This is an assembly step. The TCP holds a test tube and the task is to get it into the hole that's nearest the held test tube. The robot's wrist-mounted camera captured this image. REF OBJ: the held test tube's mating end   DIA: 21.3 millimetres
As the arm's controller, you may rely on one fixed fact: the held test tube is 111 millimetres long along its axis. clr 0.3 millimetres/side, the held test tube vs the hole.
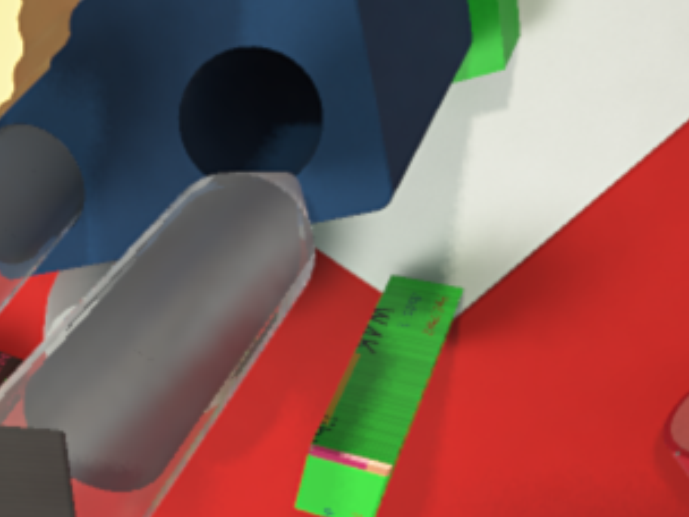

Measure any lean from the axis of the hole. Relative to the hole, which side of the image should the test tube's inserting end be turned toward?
Left

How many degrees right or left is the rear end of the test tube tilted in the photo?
3.5° left.

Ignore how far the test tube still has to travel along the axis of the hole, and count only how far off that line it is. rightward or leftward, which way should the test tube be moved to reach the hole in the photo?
leftward

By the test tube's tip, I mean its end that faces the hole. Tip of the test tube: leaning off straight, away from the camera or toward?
Away

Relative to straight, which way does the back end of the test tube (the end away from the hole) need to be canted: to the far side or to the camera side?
Far side

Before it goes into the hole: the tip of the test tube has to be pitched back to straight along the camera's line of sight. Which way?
Toward the lens

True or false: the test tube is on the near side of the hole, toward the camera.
False
